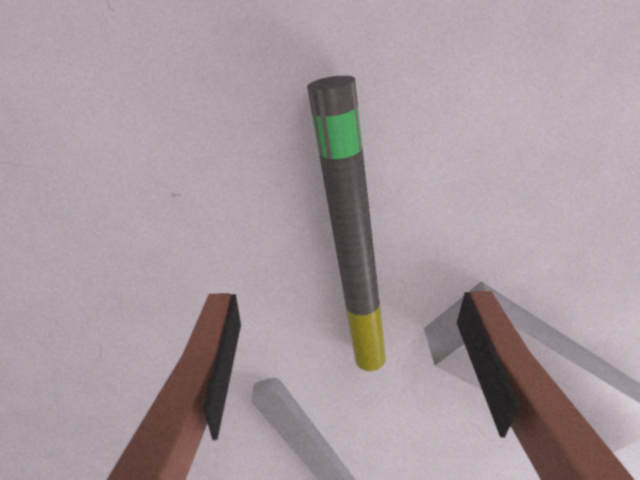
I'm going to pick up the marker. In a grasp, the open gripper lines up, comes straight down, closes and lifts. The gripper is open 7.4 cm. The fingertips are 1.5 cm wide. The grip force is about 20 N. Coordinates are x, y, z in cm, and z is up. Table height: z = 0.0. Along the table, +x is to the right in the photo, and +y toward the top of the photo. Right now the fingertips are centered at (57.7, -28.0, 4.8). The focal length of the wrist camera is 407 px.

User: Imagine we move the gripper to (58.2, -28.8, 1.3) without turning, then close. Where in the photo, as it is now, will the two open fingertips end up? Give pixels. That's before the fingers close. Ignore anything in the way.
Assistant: (266, 263) and (444, 261)

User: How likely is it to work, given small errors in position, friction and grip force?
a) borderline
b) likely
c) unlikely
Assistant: c
